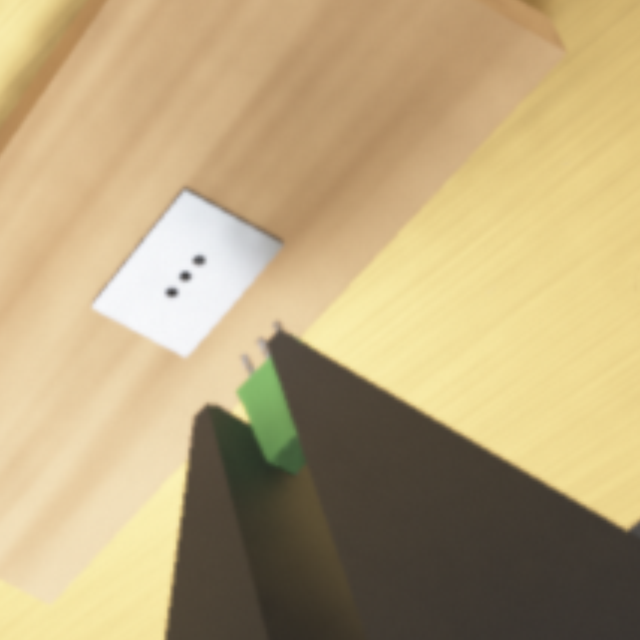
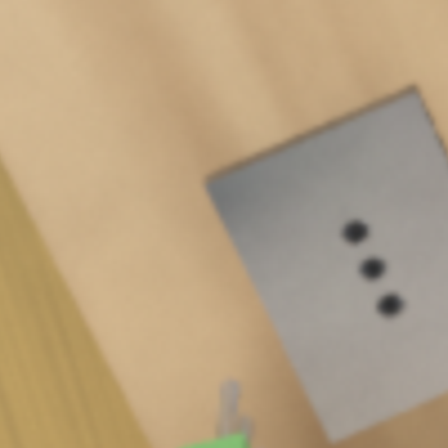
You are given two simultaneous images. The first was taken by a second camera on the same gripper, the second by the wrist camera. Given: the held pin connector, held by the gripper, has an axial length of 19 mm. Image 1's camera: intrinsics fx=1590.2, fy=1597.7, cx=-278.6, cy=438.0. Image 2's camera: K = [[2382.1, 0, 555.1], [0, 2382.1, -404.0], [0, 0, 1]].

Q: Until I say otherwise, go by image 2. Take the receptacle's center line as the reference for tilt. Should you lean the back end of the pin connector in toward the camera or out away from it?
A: toward
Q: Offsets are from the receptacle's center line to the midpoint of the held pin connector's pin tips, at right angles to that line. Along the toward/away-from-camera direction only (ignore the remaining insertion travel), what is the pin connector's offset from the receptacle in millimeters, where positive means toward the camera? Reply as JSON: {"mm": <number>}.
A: {"mm": -4.1}
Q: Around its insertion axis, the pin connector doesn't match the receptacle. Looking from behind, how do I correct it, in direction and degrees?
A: Counter-clockwise by 7°
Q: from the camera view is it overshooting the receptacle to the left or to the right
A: to the left
